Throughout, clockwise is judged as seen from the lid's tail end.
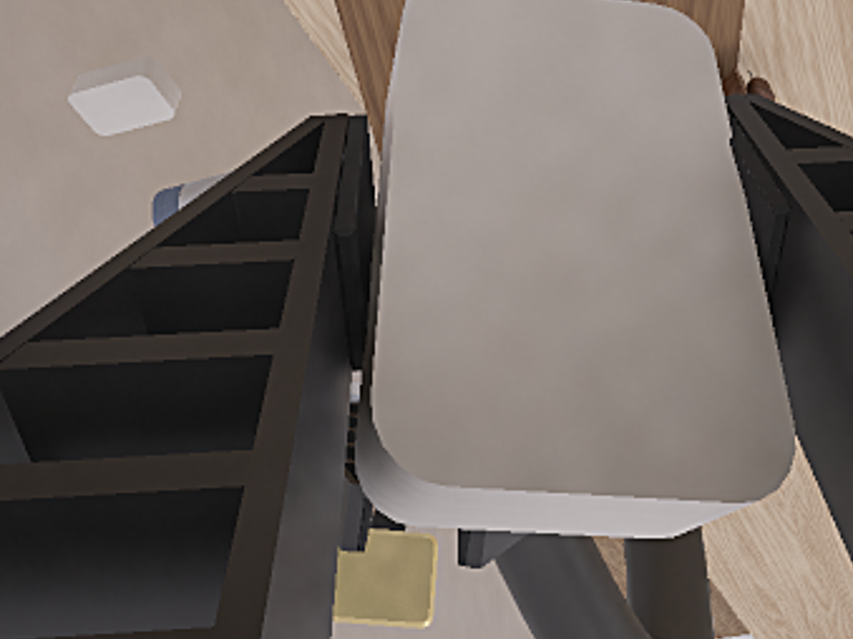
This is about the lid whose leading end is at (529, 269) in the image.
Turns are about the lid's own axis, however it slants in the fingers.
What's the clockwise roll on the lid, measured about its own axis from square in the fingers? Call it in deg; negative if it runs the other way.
4
